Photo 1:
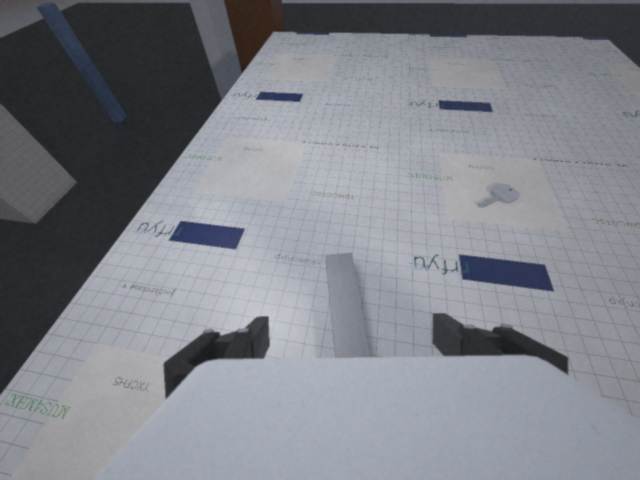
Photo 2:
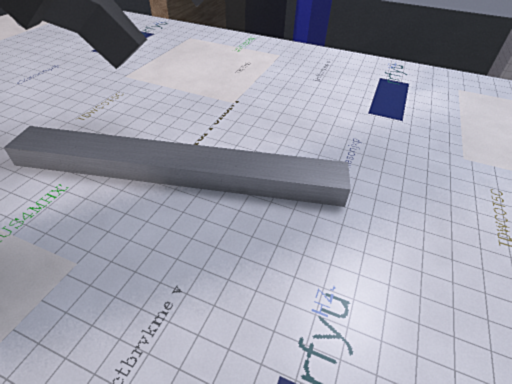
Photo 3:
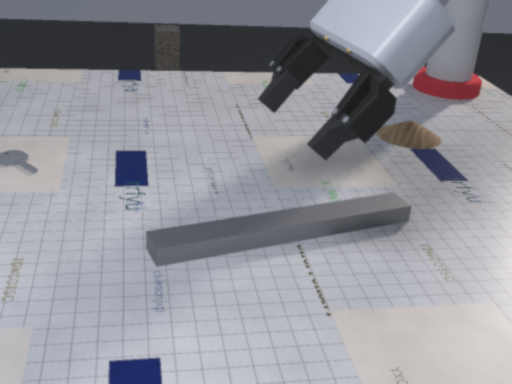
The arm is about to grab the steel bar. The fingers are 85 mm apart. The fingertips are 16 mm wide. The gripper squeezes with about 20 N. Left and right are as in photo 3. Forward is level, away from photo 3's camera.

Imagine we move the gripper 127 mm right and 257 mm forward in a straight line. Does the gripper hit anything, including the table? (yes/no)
no
